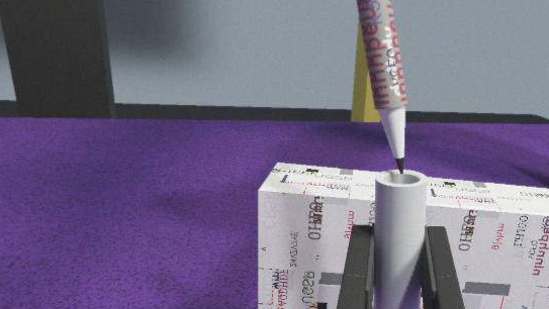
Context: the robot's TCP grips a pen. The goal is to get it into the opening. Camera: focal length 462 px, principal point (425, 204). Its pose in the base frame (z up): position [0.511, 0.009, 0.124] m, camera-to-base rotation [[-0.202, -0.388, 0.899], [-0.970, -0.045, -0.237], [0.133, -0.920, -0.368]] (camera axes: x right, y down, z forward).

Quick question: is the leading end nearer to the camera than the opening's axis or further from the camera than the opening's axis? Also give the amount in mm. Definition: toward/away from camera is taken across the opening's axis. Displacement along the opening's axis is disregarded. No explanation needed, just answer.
2.5 mm further
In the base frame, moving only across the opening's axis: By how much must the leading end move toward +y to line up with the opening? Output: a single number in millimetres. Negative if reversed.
0.5
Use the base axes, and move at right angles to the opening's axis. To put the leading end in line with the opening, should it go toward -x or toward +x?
-x
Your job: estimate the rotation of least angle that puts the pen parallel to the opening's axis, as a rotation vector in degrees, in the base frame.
[10, -7, 1]
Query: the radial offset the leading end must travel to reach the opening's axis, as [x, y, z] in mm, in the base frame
[-2.5, 0.5, 0.0]
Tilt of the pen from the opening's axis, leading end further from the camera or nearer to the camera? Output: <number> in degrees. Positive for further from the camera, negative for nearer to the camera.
-6
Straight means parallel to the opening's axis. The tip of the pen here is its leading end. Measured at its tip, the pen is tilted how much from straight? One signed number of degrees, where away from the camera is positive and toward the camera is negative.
-6°
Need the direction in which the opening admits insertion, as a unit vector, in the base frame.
[-0.01, -0.08, -1.00]
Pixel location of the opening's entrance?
(401, 177)
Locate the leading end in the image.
(401, 173)
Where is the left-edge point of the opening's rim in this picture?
(383, 177)
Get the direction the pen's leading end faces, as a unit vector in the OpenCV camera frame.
[0.14, 0.95, 0.29]
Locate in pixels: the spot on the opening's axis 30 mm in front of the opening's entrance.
(406, 46)
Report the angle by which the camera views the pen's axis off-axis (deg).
77
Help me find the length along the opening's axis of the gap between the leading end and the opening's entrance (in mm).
0.2
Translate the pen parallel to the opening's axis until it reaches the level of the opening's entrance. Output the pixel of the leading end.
(401, 174)
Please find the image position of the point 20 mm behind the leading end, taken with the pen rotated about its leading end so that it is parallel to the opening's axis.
(404, 90)
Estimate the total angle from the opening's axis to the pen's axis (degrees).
12
